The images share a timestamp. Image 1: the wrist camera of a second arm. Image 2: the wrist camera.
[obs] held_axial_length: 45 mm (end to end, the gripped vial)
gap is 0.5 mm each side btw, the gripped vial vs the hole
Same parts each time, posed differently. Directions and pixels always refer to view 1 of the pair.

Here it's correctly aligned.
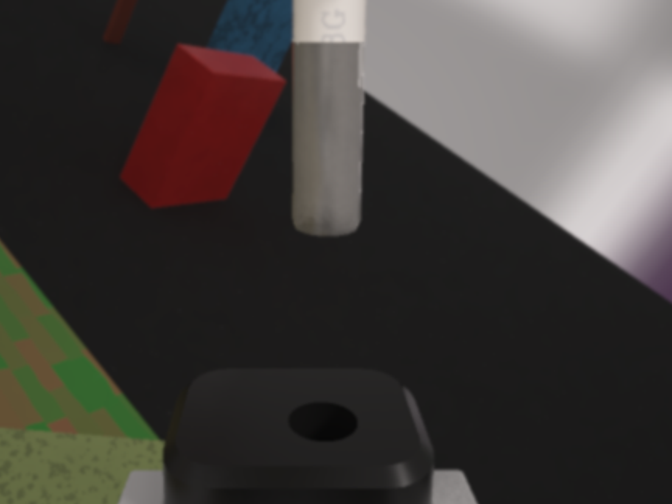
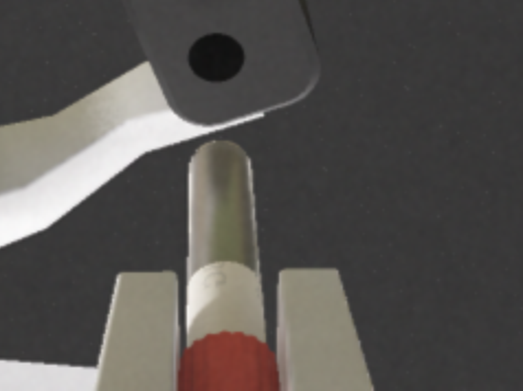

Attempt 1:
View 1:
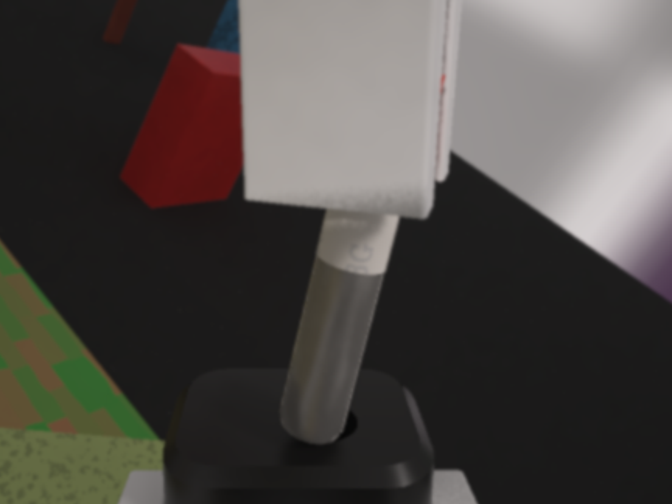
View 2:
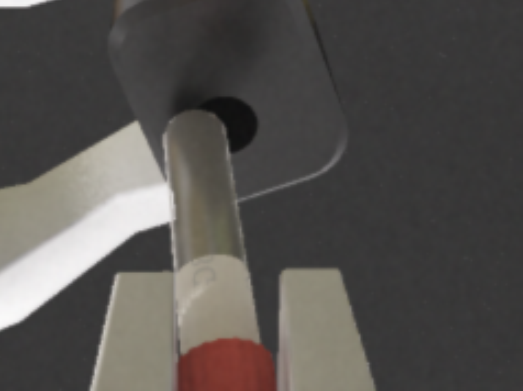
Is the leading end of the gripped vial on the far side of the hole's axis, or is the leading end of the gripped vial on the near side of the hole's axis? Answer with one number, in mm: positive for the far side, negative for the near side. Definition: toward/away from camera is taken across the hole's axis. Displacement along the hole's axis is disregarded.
-3.6
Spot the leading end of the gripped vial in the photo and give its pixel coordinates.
(309, 425)
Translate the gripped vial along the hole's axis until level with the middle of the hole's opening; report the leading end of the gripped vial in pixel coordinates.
(309, 437)
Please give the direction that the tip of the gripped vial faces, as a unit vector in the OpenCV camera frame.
[-0.21, 0.96, 0.21]
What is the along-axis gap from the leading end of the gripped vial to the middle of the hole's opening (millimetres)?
1.7 mm

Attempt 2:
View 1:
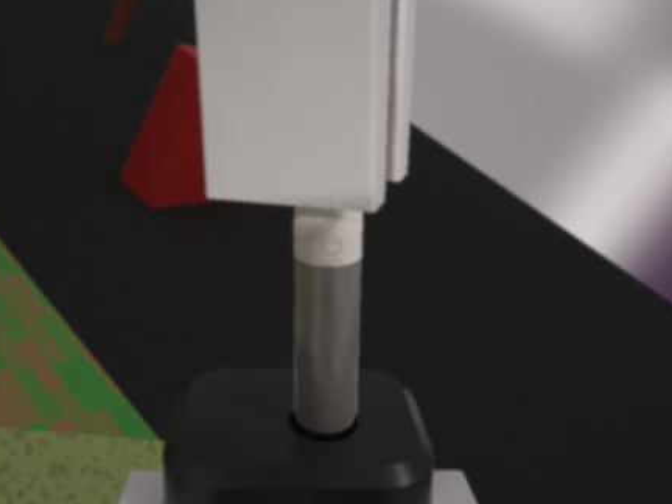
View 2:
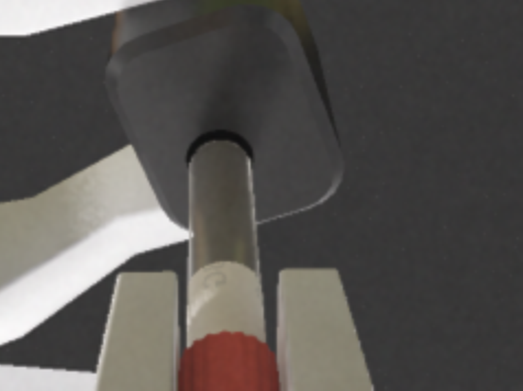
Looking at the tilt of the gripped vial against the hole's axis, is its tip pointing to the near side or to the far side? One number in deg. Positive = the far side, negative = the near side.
0
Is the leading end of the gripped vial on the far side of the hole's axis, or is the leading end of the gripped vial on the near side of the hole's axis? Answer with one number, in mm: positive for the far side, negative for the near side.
-0.1
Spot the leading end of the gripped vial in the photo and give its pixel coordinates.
(325, 416)
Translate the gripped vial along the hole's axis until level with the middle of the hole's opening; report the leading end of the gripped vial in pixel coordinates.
(324, 421)
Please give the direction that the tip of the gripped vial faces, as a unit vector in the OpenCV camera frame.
[0.00, 0.98, 0.21]
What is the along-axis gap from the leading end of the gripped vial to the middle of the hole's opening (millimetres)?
0.6 mm

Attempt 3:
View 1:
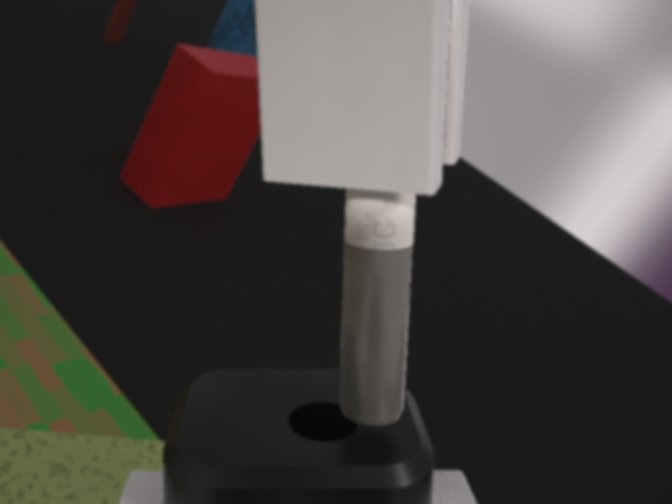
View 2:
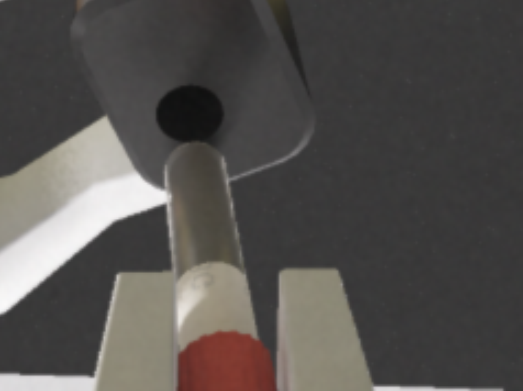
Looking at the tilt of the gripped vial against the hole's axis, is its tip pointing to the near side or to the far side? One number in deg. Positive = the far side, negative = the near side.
-4
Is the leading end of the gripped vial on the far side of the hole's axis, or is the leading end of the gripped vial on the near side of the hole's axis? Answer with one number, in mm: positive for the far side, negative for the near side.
-1.2
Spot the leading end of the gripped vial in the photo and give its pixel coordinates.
(370, 410)
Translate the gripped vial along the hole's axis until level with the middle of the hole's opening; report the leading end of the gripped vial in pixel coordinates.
(370, 429)
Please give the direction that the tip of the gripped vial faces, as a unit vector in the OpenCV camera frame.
[-0.02, 0.99, 0.15]
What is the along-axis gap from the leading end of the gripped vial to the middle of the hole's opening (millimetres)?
2.6 mm

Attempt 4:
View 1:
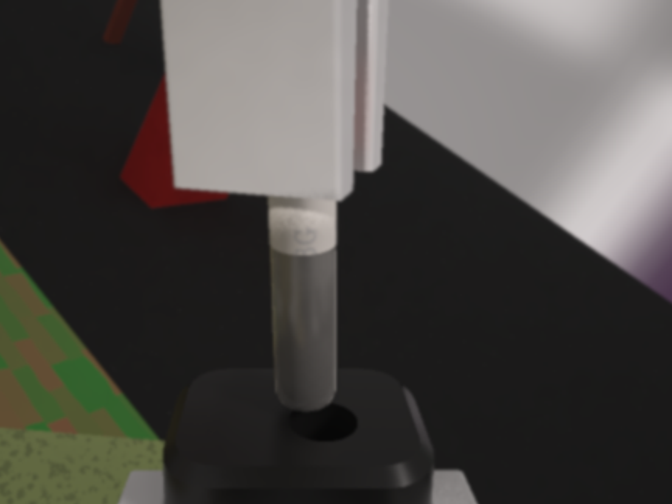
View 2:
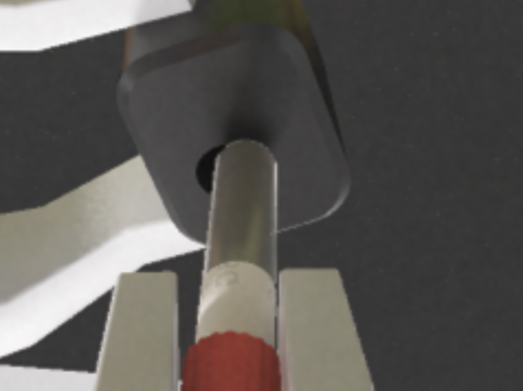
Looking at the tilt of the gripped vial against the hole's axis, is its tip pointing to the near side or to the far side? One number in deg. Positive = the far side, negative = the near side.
+5
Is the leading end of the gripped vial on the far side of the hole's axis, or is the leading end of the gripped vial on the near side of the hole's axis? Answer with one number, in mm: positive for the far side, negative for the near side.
+3.0
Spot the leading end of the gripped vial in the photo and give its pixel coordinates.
(305, 394)
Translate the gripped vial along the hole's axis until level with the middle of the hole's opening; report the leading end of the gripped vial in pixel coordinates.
(305, 407)
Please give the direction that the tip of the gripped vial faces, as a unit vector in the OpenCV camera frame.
[0.03, 0.96, 0.29]
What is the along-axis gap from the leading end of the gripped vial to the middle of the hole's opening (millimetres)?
2.0 mm

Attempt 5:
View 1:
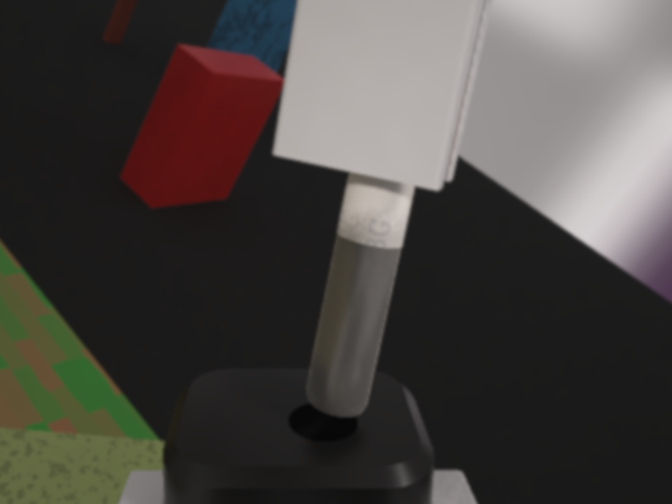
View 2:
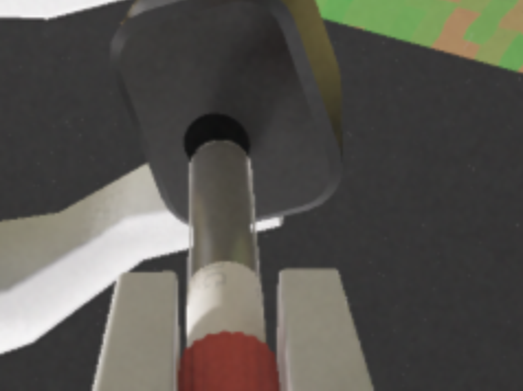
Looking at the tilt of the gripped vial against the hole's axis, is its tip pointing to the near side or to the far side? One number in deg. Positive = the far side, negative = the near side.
-6
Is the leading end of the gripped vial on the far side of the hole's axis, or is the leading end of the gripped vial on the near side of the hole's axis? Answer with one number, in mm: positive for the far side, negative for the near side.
+0.4
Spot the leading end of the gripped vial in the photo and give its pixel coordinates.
(335, 402)
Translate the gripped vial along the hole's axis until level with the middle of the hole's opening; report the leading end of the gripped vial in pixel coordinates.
(334, 419)
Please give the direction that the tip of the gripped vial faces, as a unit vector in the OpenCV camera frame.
[-0.18, 0.98, 0.12]
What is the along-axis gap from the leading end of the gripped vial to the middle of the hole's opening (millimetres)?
2.4 mm
